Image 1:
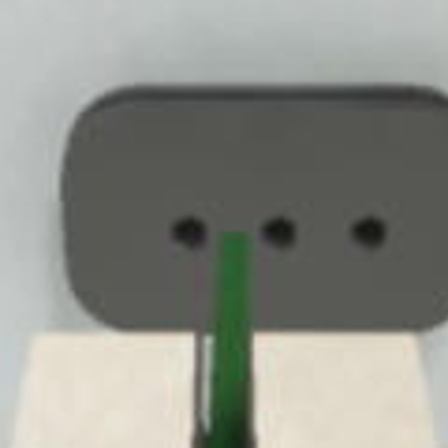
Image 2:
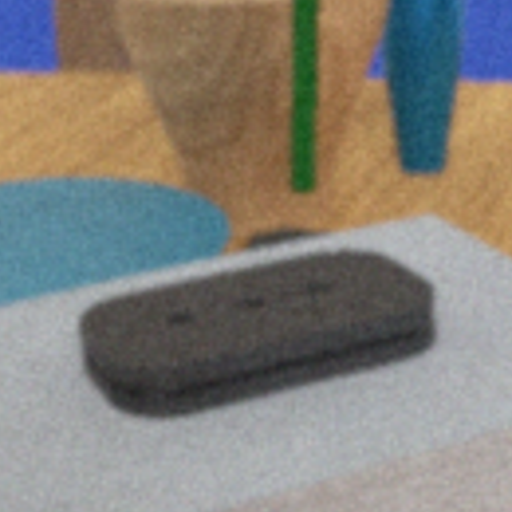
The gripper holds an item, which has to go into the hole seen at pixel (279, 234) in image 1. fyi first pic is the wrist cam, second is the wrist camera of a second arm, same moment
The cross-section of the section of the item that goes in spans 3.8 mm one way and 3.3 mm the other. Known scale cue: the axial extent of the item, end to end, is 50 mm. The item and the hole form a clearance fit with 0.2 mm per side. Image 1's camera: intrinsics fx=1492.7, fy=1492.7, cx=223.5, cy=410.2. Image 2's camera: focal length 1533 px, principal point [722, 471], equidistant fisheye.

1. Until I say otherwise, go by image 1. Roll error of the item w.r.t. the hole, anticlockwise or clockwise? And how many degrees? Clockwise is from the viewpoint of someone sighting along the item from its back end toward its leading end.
Can't tell exactly from this view: probably between 14° clockwise and 17° anticlockwise. I'd look again from closer, or from another side.
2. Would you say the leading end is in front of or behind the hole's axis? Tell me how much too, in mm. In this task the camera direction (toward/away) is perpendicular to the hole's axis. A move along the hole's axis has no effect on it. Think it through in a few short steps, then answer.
Image 1: leading end at [233, 244], hole at [279, 234]
Image 2: leading end at [303, 190], hole at [250, 301]
Let g be the gap along the axis, d the offset away from image 1's camera, and s the offset to the right in image 1
s ≈ -5.3 mm
In image 1 it looks 0.7 mm out along the axis: 0.47 g + 0.88 d + 0.03 s = 0.7
In image 2 it looks 14.9 mm out along the axis: 0.93 g + 0.33 d - 0.15 s = 14.9
Solving: g = 18.3 mm, d = -8.8 mm
Final answer: 8.8 mm in front
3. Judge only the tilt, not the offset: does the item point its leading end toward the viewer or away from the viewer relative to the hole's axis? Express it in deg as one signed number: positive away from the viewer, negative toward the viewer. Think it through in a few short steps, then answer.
If it were straight, the item would be seen about 28° from end-on
It's seen about 25° from end-on
Its back end leans 28 - 25 = 3° toward the viewer, so its leading end points away from the viewer
Final answer: 3
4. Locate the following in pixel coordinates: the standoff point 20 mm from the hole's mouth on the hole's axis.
[285, 319]
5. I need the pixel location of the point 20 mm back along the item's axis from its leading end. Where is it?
[230, 333]
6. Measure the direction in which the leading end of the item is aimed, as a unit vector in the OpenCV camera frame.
[0.02, -0.53, 0.85]
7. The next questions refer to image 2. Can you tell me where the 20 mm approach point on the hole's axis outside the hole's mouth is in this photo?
[243, 171]
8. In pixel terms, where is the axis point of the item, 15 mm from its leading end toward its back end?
[304, 87]
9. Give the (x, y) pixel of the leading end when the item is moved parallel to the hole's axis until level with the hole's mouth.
[309, 311]
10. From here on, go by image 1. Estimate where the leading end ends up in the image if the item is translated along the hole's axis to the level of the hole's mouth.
[233, 171]
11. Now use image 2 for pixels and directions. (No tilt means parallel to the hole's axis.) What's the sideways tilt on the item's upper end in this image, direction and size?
Right, 2°
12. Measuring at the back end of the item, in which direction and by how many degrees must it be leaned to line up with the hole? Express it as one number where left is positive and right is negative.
+2°
